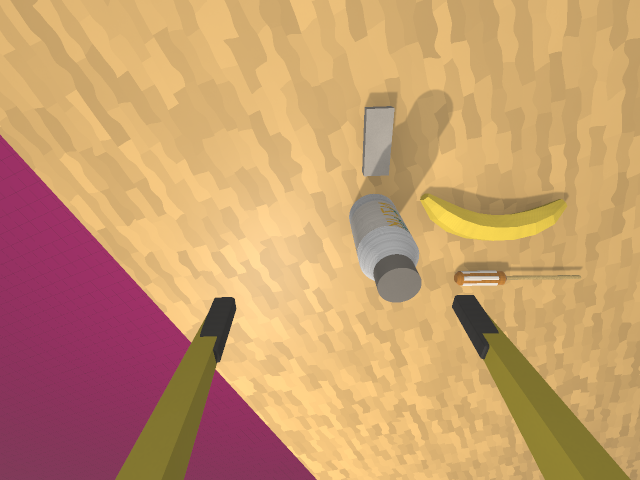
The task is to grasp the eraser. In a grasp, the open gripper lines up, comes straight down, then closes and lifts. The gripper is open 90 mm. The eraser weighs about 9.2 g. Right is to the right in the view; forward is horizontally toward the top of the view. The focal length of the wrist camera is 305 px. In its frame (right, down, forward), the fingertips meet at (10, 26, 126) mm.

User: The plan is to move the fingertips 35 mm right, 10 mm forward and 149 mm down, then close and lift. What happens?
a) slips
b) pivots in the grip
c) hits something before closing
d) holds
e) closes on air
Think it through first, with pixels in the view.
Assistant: Open fingertips: (317, 169) and (426, 168)
Their height above the table: 7 mm
Way in: clear.
The fingers overlap it by 4 mm from their tips.
Width at the pads: 20 mm
Once gripped, the pads press on it head-on.
Weight: about 9.2 g
Center of mass: (377, 142), 21 mm horizontally from the middle of where it's gripped
The pads can hold that.
Answer: d

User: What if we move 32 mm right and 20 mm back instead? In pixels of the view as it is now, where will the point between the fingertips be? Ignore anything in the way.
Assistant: (413, 334)

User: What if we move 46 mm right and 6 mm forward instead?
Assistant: (459, 288)

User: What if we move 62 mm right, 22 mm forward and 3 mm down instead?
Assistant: (506, 251)

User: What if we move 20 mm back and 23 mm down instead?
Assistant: (339, 301)
